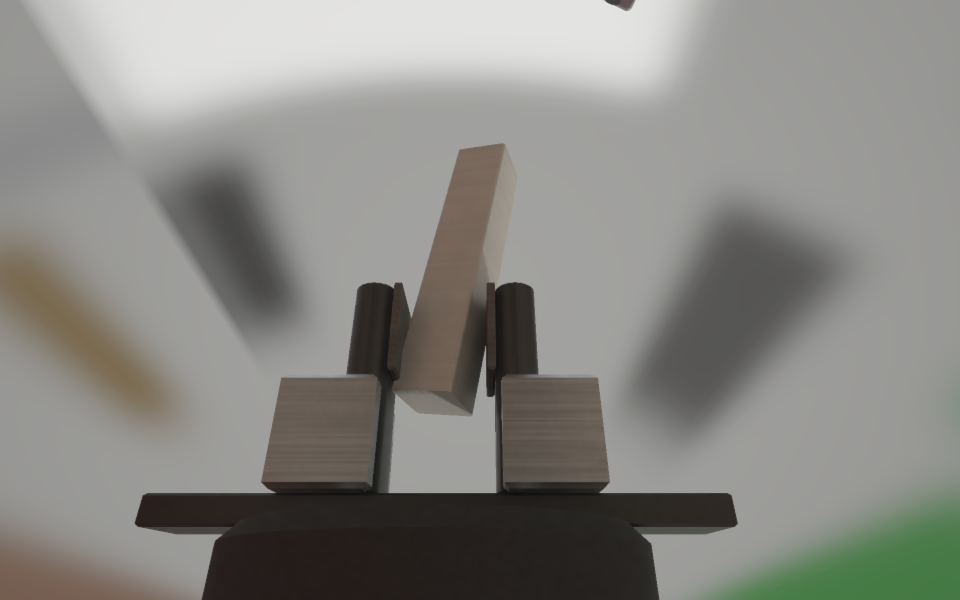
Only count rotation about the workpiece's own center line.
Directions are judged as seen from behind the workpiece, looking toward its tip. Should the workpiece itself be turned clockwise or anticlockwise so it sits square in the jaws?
clockwise
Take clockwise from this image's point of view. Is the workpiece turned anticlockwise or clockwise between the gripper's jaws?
anticlockwise
